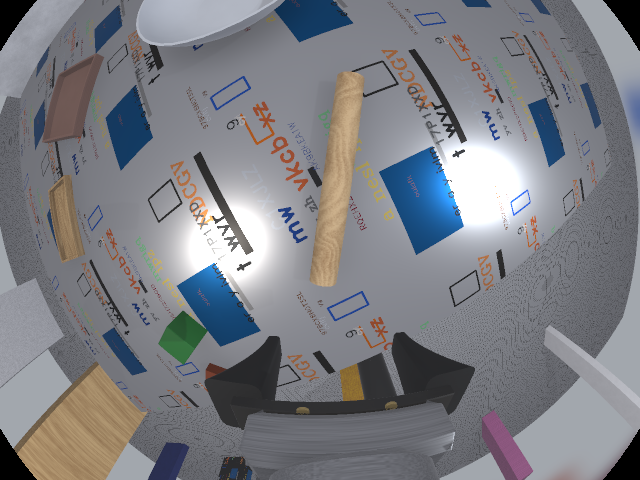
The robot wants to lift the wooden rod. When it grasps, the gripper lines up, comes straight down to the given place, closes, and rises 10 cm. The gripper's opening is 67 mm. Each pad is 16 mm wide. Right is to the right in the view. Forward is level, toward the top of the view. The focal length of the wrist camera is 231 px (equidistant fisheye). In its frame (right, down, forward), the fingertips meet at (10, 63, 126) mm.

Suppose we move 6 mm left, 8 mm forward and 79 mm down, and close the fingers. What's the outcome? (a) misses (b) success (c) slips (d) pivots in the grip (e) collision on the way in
c

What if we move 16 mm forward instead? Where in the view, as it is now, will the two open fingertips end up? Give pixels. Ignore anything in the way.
(279, 324) and (397, 320)

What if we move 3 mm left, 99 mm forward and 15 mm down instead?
(270, 170) and (393, 170)

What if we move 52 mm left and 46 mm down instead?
(227, 305) and (309, 308)

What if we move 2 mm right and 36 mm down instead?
(291, 315) and (382, 313)

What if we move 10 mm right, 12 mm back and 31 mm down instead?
(301, 333) and (391, 329)

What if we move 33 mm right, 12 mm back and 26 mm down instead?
(333, 336) and (421, 329)

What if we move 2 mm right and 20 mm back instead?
(286, 370) and (390, 366)
